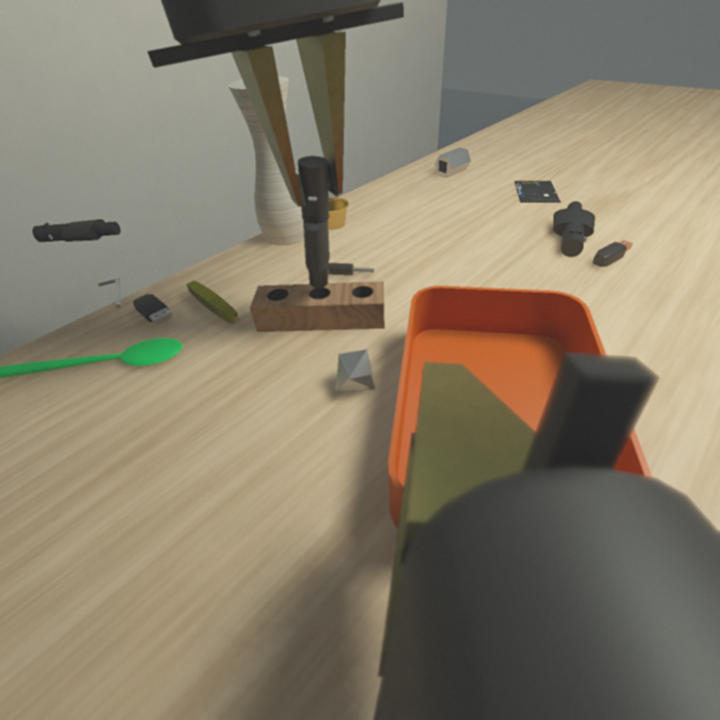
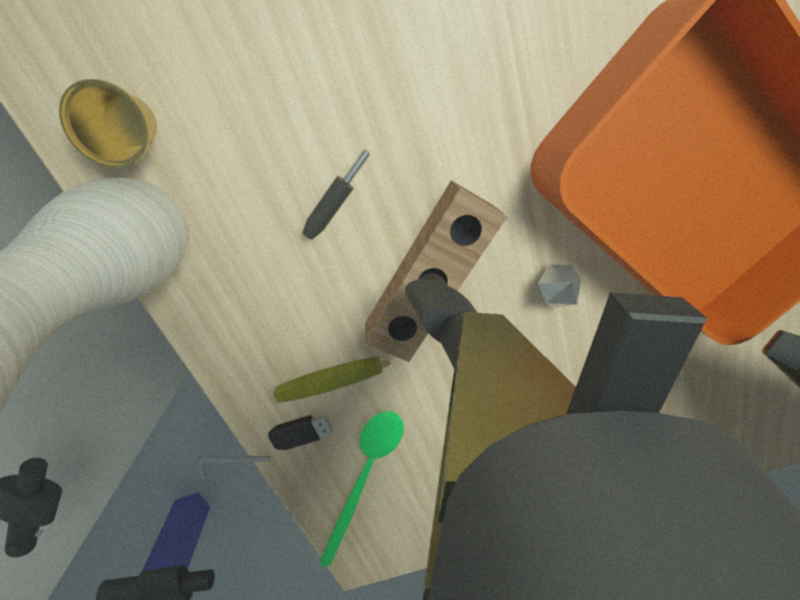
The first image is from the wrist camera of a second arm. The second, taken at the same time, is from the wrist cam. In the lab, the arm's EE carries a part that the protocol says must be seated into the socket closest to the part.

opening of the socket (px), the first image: (319, 293)
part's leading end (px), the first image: (318, 282)
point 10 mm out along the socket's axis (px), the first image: (318, 281)
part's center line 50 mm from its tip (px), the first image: (315, 214)
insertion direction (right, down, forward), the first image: [0.06, 0.72, 0.69]
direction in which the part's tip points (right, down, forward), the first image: [-0.03, 0.69, 0.72]
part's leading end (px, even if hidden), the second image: (430, 286)
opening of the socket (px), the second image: (432, 282)
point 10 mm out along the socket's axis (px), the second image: (435, 290)
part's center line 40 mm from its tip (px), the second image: (453, 322)
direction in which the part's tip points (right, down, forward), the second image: [-0.16, -0.39, 0.91]
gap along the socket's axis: 7.4 mm
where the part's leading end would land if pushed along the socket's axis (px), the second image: (428, 280)
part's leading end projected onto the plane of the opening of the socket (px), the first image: (320, 291)
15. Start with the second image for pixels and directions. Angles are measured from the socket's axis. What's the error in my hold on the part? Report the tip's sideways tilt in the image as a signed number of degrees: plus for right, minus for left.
-6°
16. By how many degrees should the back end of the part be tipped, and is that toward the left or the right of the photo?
6°, toward the left.
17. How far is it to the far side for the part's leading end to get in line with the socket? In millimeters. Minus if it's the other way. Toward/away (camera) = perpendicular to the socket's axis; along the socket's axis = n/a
1.7
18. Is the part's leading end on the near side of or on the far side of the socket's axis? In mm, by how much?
near side, 1.7 mm
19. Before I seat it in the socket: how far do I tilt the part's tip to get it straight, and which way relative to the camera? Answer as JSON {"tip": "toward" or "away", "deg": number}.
{"tip": "toward", "deg": 2}
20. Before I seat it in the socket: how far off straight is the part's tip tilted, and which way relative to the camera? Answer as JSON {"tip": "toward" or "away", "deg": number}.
{"tip": "away", "deg": 2}
